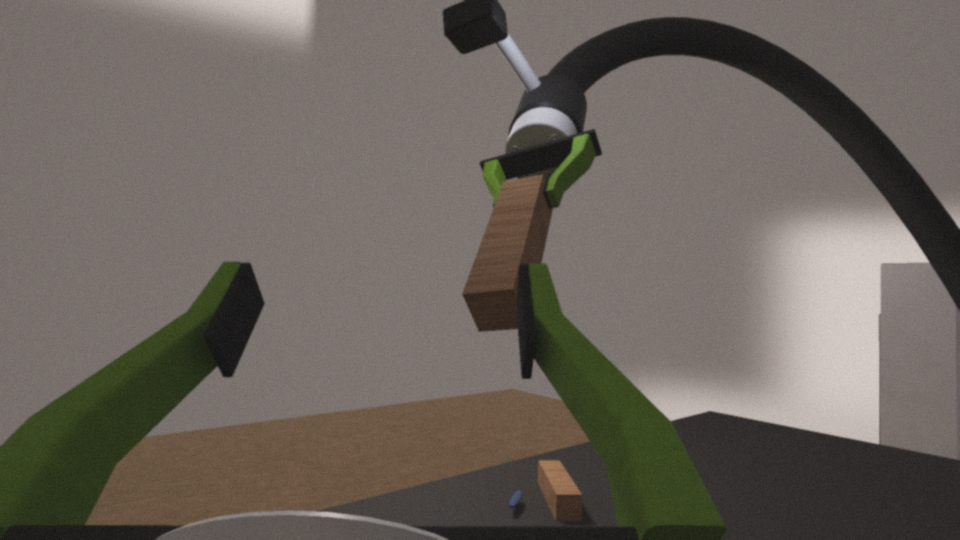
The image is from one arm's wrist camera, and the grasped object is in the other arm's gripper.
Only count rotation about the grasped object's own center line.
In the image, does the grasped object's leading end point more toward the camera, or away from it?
Toward
